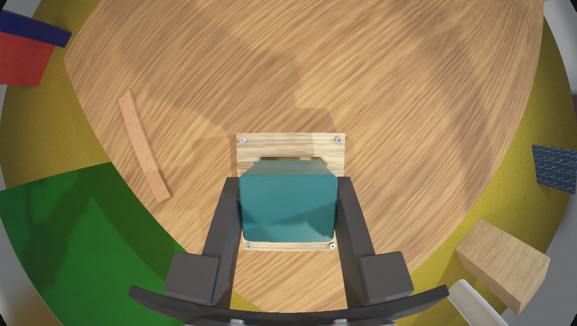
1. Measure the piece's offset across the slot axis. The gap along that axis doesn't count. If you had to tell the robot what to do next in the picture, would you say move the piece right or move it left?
I'd say move it right.
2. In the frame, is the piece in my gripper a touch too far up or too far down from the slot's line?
up
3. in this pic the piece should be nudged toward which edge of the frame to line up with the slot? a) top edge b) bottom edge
b
